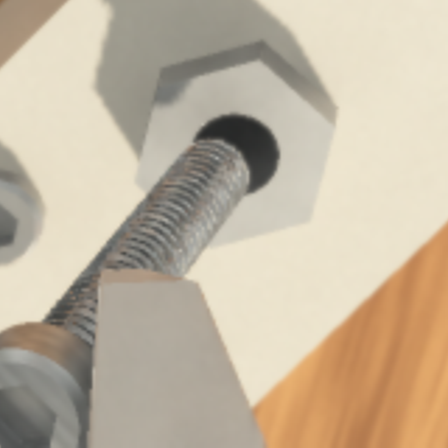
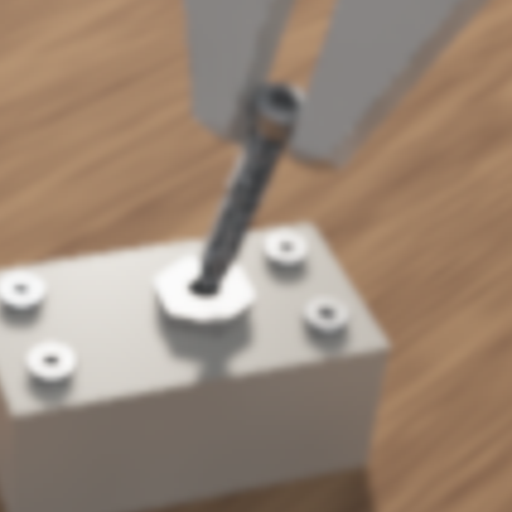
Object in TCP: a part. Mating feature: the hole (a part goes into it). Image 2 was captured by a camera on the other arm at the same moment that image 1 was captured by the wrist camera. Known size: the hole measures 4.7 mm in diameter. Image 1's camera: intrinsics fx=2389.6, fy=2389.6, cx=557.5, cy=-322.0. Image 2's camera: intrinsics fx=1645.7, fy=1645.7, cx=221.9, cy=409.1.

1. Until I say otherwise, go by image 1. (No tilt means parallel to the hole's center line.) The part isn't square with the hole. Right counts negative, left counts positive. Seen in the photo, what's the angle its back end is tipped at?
14°
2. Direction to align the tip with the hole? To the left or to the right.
right
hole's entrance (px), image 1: [234, 155]
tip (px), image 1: [214, 172]
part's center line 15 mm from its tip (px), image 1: [106, 309]
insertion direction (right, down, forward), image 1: [-0.06, -0.23, 0.97]
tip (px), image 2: [212, 273]
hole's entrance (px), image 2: [204, 288]
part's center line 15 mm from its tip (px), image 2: [253, 172]
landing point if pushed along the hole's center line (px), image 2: [210, 292]
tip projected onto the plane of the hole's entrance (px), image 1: [218, 151]
